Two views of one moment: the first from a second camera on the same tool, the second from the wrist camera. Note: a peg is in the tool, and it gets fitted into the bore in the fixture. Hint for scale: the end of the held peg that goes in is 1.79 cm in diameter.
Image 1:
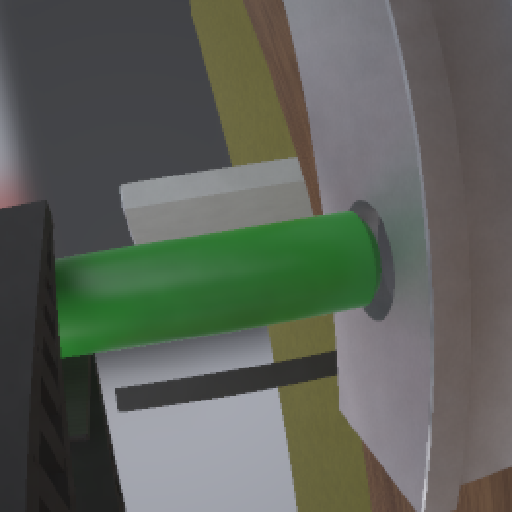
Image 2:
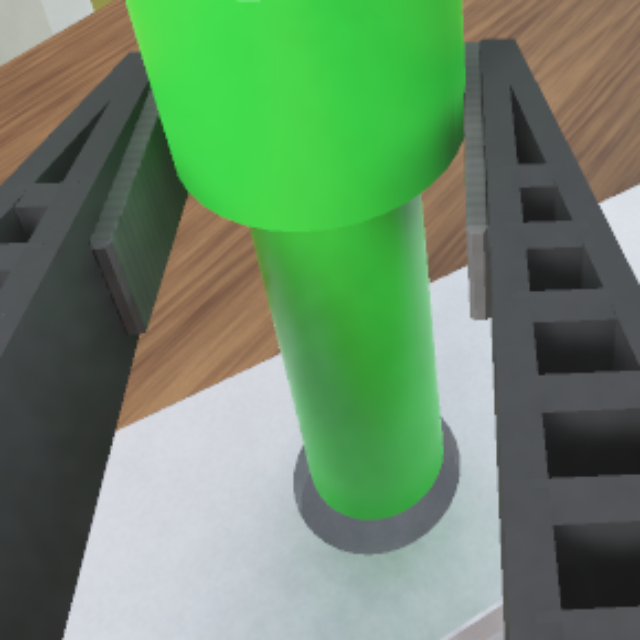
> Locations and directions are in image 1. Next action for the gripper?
It's lined up and straight, so slide it straight in.
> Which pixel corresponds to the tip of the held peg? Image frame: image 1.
(365, 257)
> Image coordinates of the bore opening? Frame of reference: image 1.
(368, 260)
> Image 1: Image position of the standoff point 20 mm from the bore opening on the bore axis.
(265, 279)
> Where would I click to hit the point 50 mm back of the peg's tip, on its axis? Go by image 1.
(96, 302)
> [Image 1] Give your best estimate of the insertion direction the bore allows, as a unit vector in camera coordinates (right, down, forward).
[0.98, -0.16, -0.07]
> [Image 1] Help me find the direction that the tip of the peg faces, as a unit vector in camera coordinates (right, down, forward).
[0.98, -0.16, -0.07]
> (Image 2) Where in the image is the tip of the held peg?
(378, 461)
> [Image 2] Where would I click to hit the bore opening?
(377, 468)
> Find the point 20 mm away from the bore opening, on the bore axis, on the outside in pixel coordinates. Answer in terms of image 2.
(362, 382)
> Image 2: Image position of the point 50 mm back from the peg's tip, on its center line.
(336, 205)
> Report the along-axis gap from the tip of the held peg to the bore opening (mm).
0.2 mm
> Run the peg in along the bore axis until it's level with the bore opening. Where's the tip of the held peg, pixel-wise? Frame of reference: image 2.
(378, 461)
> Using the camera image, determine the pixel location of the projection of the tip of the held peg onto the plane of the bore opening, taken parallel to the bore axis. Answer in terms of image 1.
(366, 257)
